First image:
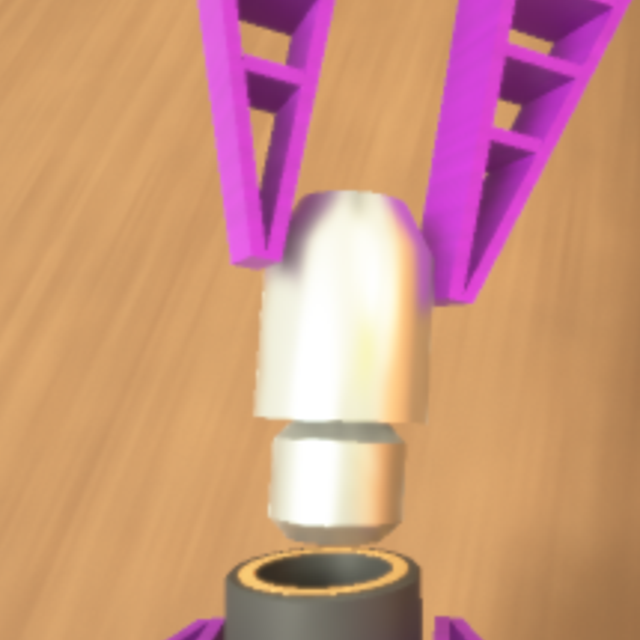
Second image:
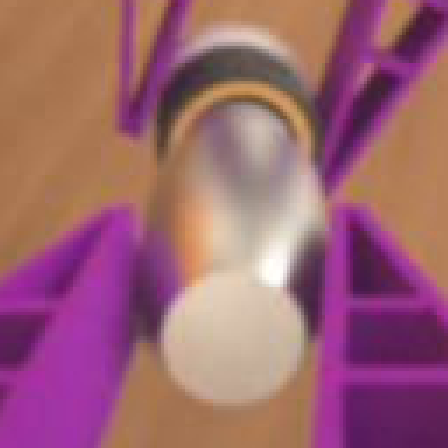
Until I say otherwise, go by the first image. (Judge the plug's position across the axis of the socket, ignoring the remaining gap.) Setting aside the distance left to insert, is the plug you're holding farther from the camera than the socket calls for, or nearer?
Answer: Nearer
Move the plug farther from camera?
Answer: Yes
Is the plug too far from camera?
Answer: No
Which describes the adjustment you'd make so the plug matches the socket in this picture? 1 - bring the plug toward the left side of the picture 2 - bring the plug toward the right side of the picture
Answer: 1
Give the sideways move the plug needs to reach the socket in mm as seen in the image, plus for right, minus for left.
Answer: -1.3 mm
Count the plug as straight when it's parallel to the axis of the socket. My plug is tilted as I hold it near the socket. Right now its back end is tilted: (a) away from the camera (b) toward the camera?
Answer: a
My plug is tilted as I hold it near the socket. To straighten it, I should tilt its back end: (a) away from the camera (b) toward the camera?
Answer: b
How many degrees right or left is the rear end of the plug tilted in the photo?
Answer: 3.7° right.
